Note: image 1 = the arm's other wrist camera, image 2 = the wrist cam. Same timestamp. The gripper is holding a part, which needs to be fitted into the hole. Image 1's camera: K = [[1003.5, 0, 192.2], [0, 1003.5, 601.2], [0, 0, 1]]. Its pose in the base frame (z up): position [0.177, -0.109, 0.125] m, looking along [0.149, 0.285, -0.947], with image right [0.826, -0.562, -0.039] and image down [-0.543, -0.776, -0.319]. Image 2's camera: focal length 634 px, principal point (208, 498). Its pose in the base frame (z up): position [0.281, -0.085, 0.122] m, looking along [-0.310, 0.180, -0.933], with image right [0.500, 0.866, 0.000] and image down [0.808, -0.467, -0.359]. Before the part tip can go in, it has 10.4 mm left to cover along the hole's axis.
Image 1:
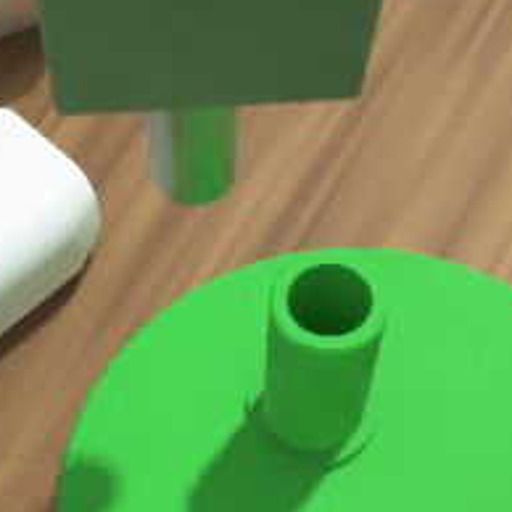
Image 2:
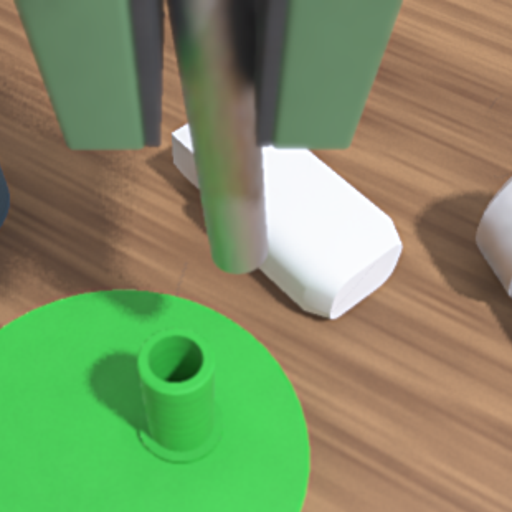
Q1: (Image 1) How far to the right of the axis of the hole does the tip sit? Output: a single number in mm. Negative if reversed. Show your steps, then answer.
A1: Tip at (194, 165), hole at (329, 299)
Gap along the axis ≈ 10.4 mm
Pushed straight in, it lands at (197, 231)
Its miss has a component of 134.8 px to the left
Scale that way ≈ 8.82 px/mm
Offset = 134.8 / 8.82 = 15.3 mm
Answer: -15.3

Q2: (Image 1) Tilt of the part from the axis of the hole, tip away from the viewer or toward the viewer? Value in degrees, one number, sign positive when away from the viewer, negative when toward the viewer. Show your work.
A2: If it were straight, the part would be seen about 42° from end-on
It's seen about 35° from end-on
Its tail end leans 42 - 35 = 7° toward the viewer, so its tip points away from the viewer
Answer: 7

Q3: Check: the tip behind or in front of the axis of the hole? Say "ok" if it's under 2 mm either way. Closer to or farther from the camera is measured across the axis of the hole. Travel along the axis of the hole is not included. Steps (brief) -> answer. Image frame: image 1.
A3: Image 1: tip at (194, 165), hole at (329, 299)
Image 2: tip at (239, 250), hole at (175, 359)
Let g be the gap along the axis, d the offset away from image 1's camera, and s the offset to the right in image 1
s ≈ -15.3 mm
In image 1 it looks 11.8 mm out along the axis: 0.58 g + 0.81 d + 0.09 s = 11.8
In image 2 it looks 12.0 mm across the axis (right is positive): 0.98 d - 0.22 s = 12.0
Solving: g = 10.4 mm, d = 8.8 mm
Answer: behind

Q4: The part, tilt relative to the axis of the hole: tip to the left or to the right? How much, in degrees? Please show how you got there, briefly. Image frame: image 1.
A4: Tip at (194, 165)
10 mm back along its center line: (191, 101)
If it were straight, that would be at (190, 89)
The difference has a component of 1.9 px to the right
At about 10.39 px/mm, that's 1.9 / 10.39 = 0.2 mm
Its tail end leans asin(0.2 / 10) = 1° that way, so its tip points to the left
Answer: 1 degree left
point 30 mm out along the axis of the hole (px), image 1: (361, 82)
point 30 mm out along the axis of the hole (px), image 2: (164, 226)
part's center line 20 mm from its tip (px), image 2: (227, 144)
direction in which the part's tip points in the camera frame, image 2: [0.13, 0.35, 0.93]
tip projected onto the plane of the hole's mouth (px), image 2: (236, 292)

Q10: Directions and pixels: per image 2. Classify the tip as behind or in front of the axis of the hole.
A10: behind

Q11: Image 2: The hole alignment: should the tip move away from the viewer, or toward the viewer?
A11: toward

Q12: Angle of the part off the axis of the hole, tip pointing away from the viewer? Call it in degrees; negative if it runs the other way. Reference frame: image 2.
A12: 0
